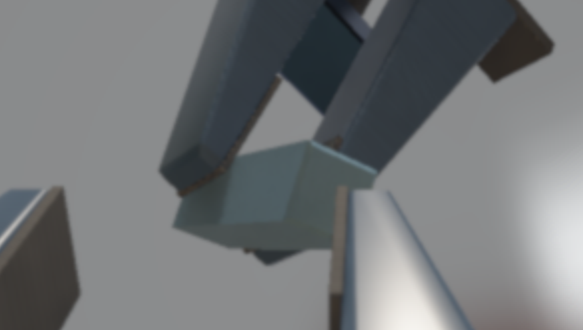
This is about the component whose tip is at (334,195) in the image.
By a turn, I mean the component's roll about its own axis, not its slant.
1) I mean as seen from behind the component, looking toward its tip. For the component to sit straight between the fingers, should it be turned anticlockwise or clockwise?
Anticlockwise
